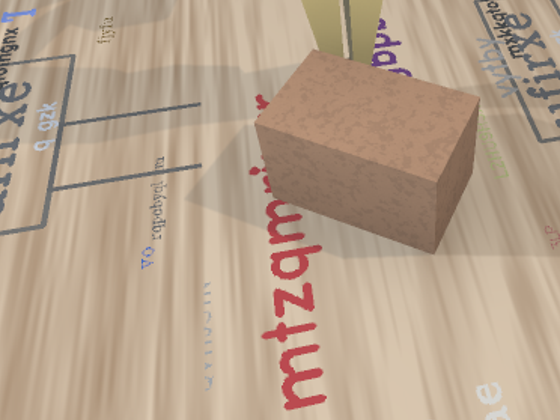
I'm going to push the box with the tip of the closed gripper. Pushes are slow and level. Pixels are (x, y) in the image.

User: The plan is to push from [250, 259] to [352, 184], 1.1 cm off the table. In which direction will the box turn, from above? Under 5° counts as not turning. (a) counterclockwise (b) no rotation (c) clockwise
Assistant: b

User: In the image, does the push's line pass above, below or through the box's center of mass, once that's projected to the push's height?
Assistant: Through it

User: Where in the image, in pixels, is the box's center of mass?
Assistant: [372, 149]

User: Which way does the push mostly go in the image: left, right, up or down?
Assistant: right
